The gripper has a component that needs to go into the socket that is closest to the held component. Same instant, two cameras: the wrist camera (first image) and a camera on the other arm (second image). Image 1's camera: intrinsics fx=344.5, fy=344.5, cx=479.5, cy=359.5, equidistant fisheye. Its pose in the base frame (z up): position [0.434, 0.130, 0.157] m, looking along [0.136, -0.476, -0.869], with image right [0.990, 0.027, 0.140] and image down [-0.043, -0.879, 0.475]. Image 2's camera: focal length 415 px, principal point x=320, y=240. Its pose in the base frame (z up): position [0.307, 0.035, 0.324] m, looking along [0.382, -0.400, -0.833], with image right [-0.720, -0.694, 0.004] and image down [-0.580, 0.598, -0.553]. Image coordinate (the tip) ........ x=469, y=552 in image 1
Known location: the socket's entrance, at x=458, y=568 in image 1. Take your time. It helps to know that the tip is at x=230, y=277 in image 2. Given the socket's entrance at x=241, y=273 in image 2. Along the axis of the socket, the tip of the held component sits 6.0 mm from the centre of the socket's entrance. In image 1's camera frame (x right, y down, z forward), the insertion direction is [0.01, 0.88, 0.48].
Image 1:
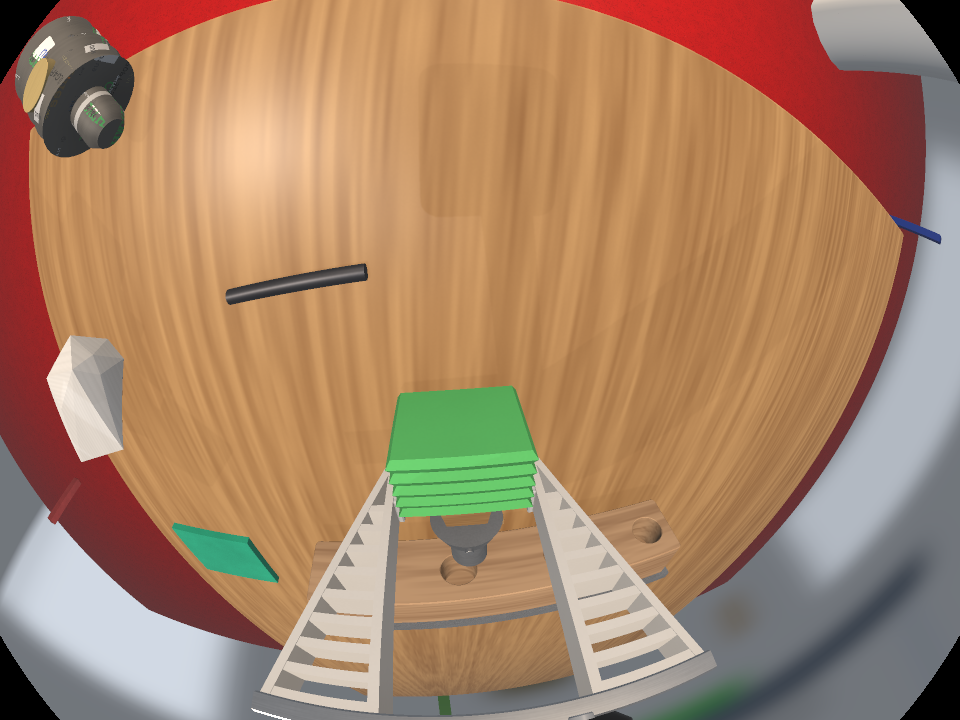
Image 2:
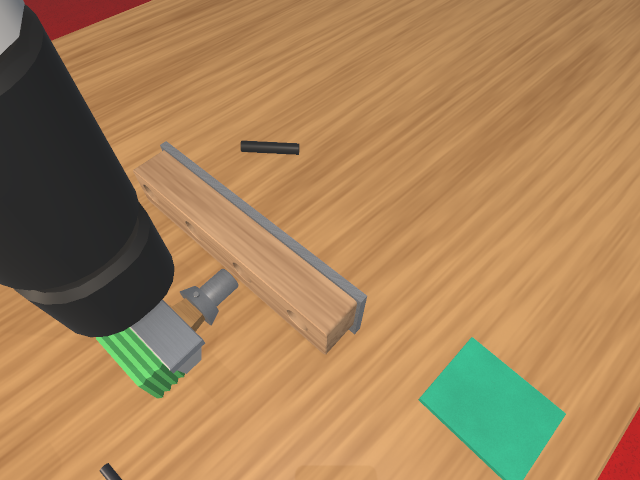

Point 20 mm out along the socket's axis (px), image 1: x=456, y=549
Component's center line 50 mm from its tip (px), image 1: x=463, y=487
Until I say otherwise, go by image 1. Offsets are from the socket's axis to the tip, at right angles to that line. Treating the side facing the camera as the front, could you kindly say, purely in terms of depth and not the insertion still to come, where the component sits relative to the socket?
Behind it
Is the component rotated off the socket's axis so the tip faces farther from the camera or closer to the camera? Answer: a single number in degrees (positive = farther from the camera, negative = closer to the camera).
-1
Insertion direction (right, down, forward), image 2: [0.67, -0.62, 0.41]
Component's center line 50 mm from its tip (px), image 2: x=171, y=330
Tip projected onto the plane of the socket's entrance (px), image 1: x=469, y=558
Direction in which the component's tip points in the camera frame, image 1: [0.02, 0.88, 0.47]
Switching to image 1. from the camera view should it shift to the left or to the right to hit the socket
to the left
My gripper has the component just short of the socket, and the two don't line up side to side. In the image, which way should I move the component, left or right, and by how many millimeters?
Left, 6.0 mm
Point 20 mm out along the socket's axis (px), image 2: x=219, y=292
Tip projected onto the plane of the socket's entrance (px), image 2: x=237, y=271
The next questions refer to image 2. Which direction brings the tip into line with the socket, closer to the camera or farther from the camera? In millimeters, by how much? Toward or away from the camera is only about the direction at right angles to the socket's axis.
Closer, 7.7 mm
